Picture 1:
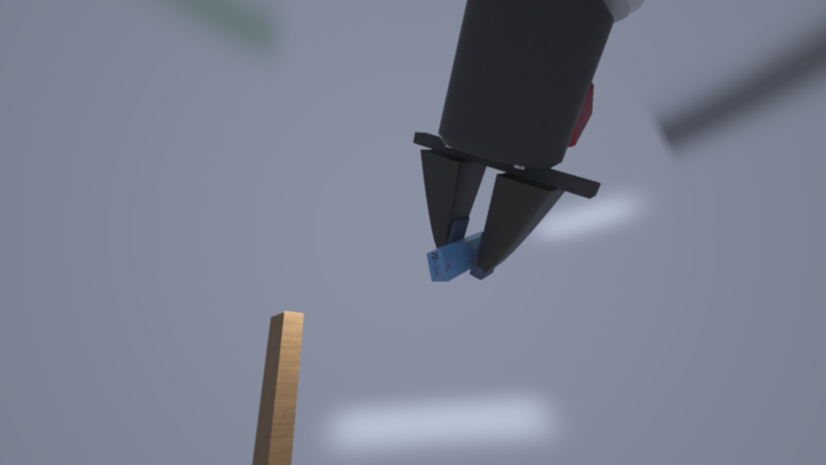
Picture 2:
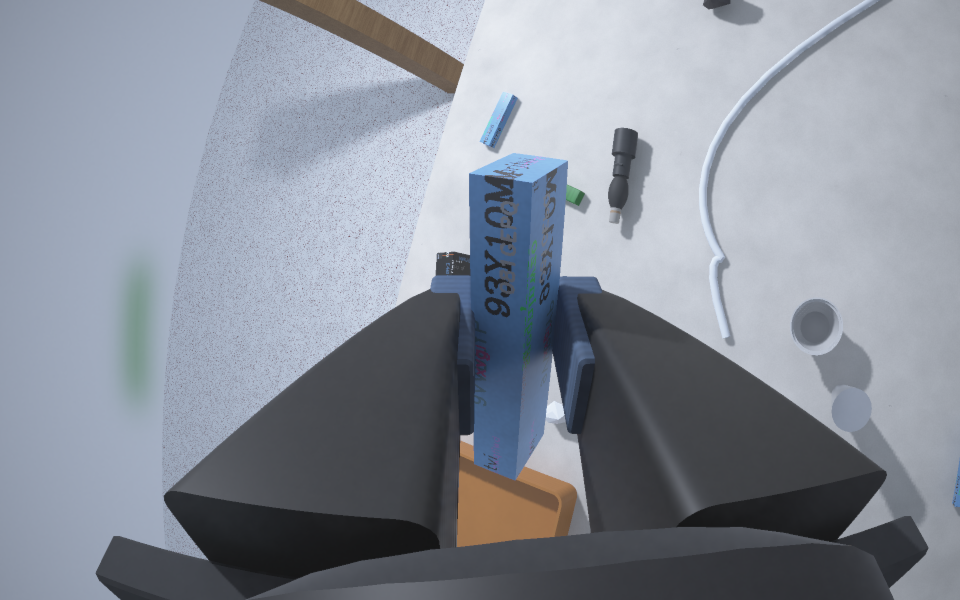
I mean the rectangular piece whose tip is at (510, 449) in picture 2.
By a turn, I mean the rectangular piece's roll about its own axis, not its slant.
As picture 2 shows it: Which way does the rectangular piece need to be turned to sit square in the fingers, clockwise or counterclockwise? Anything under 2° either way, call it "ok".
counterclockwise
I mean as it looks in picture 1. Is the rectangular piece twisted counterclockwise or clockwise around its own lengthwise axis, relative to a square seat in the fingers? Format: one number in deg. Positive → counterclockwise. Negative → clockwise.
28
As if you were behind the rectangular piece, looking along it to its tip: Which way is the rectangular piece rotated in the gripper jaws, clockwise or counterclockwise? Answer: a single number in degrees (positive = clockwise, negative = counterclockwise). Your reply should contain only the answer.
28
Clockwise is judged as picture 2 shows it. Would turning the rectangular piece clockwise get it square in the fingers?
no
